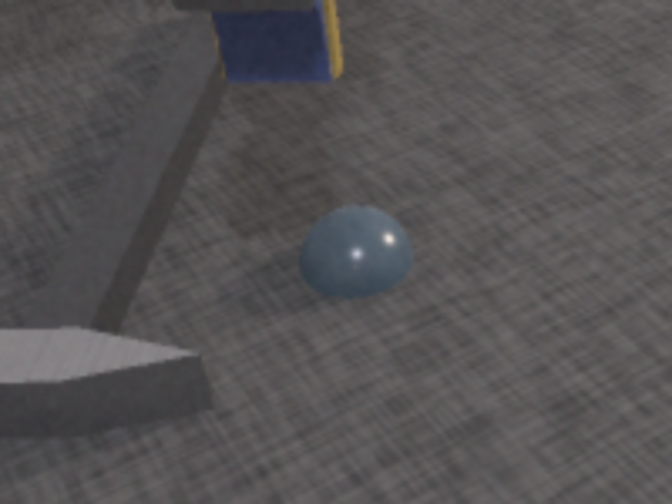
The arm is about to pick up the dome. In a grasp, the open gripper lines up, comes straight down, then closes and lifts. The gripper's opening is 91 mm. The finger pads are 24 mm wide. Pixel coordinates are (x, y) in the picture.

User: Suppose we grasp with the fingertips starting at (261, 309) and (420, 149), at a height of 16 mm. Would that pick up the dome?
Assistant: No
